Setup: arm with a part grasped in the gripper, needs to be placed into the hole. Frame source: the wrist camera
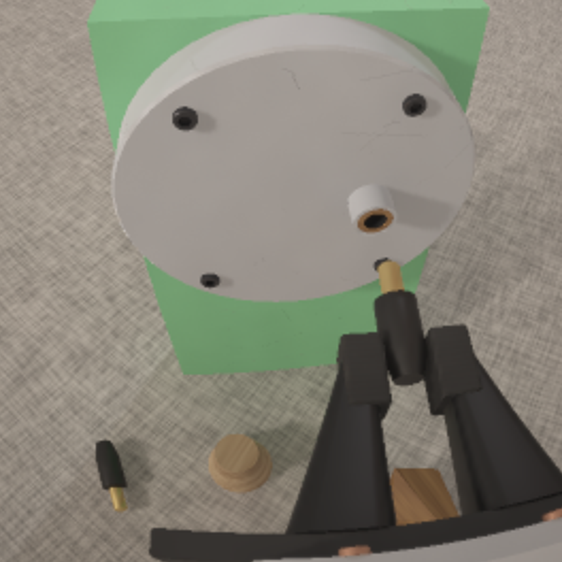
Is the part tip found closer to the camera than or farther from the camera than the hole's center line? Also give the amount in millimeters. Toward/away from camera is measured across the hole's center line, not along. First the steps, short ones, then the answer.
Tip at [388, 265], hole at [375, 221]
Gap along the axis ≈ 12.1 mm
Pushed straight in, it lands at [377, 229]
Its miss has a component of 8.4 px farther from the camera
Scale that way ≈ 2.27 px/mm
Offset = 8.4 / 2.27 = 3.7 mm
Answer: farther, 3.7 mm
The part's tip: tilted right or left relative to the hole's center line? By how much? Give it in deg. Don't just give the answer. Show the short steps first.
Tip at [388, 265]
30 mm back along its center line: [407, 371]
If it were straight, that would be at [419, 369]
The difference has a component of 12.4 px left
At about 4.61 px/mm, that's 12.4 / 4.61 = 2.7 mm
Its rear end leans asin(2.7 / 30) = 5° that way, so its tip points right
Answer: right, 5 deg
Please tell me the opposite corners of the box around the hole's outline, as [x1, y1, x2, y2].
[363, 213, 387, 228]
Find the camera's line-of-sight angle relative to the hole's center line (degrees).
52 deg
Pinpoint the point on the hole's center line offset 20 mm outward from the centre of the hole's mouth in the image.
[394, 283]
